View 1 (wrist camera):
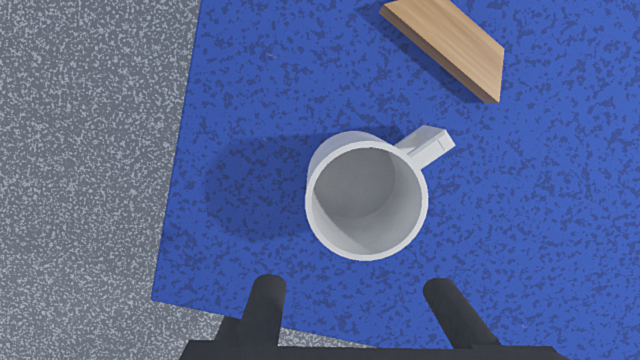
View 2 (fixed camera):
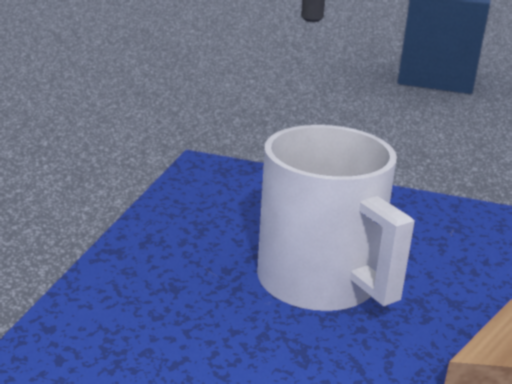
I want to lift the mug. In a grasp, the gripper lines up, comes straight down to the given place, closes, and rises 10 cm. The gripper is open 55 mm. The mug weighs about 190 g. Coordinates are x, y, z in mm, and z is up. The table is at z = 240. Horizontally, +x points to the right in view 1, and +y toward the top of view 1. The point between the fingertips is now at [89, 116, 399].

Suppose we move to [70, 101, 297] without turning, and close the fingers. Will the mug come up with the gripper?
No.

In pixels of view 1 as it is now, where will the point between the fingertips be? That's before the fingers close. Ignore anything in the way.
[310, 237]
